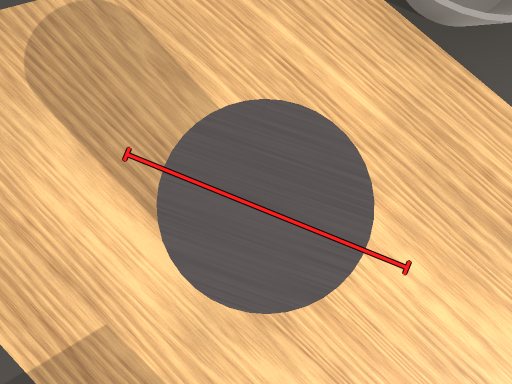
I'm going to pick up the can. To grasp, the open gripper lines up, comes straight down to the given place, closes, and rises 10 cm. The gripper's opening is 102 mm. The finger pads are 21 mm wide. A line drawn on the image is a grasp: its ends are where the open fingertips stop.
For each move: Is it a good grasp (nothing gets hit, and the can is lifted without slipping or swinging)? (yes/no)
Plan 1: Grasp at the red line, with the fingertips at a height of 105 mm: yes
